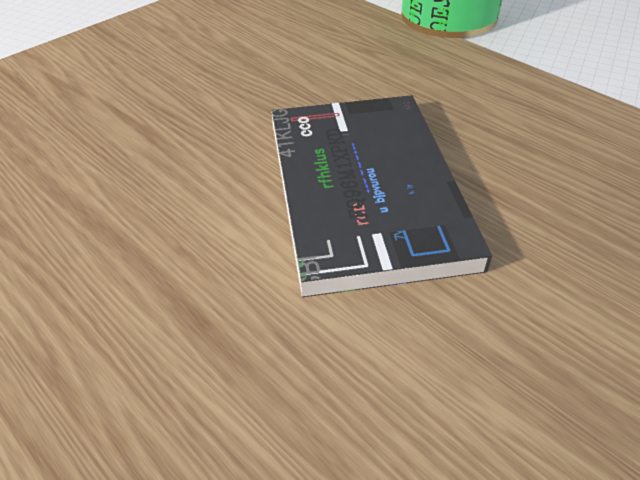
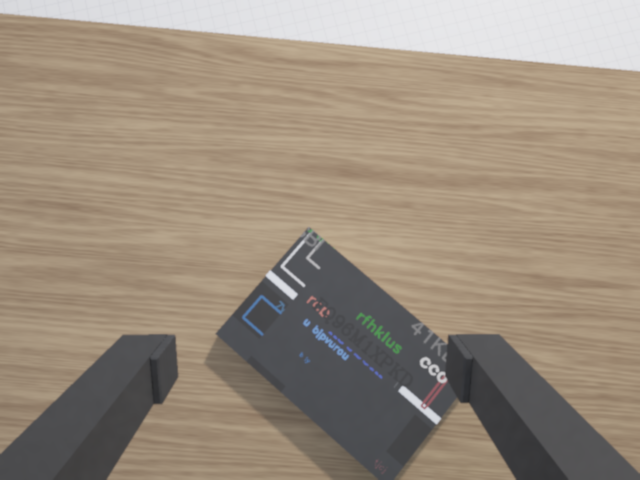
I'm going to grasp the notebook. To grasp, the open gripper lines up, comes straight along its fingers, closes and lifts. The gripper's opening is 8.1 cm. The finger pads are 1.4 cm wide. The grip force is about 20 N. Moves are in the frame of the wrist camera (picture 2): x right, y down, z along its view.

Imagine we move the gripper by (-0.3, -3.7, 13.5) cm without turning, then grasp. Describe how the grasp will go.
It slips out as the fingers close.

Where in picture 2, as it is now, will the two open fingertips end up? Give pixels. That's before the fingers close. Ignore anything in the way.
(246, 237) and (377, 237)

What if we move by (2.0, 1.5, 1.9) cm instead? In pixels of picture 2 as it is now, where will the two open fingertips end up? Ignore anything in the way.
(252, 384) and (485, 383)

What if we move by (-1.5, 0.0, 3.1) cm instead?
(163, 333) and (380, 332)

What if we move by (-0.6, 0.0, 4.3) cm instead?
(199, 326) and (400, 326)
